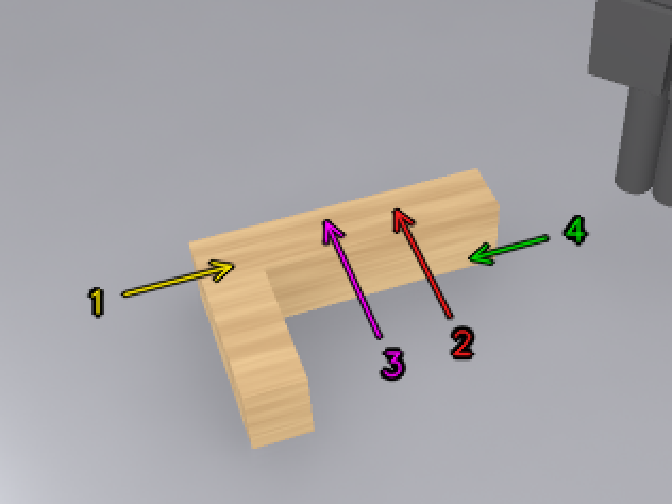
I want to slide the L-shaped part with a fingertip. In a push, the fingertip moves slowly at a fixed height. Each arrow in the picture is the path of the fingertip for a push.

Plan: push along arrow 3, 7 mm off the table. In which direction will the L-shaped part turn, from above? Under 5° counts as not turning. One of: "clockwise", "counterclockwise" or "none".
counterclockwise
